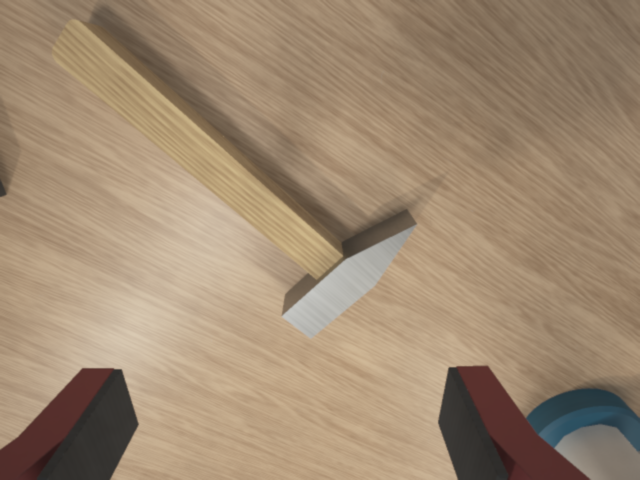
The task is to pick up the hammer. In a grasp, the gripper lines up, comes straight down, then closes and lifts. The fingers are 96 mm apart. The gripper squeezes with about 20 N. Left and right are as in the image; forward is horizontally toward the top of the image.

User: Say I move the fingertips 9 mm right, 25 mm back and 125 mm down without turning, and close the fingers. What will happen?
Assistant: It's held firmly, and lifts cleanly.
